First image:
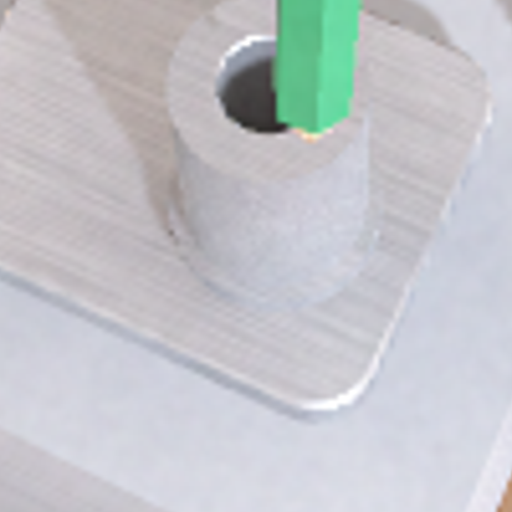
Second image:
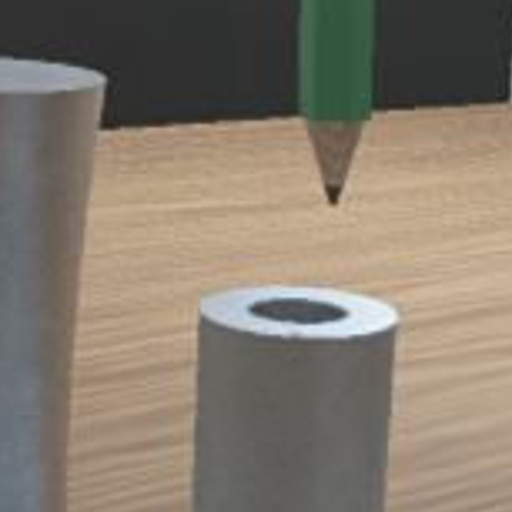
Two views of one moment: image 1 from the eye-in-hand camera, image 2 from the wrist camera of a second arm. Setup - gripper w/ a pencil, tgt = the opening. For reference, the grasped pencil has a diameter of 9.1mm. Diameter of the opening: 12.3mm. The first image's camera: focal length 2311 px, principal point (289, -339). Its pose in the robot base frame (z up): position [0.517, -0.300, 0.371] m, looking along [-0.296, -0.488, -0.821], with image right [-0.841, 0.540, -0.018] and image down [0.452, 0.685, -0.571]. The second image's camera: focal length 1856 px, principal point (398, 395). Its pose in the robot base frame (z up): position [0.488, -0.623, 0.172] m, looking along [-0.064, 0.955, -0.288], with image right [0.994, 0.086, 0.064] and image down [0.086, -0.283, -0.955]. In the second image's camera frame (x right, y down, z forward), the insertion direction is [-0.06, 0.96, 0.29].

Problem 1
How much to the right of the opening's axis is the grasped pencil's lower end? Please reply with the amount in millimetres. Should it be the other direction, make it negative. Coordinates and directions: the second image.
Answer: 3.6

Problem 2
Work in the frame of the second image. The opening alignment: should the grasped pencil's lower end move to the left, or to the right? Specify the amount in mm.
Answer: Left, 3.6 mm

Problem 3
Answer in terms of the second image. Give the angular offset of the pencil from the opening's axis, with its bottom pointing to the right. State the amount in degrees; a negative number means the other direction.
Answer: 2

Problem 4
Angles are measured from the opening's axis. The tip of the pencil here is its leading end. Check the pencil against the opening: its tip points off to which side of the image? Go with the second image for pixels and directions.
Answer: Right

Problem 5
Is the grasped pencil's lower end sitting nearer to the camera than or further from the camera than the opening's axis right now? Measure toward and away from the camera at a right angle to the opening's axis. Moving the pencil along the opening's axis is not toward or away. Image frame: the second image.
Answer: Further
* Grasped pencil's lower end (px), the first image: (309, 140)
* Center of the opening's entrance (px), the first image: (268, 84)
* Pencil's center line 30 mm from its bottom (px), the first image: (316, 19)
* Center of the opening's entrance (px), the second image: (298, 310)
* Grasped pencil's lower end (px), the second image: (333, 205)
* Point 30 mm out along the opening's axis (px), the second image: (310, 66)
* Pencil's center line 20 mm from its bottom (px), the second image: (336, 47)
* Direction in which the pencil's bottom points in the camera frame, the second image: [-0.03, 0.96, 0.28]
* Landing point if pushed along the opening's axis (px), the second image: (328, 288)
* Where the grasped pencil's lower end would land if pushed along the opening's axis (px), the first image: (310, 178)
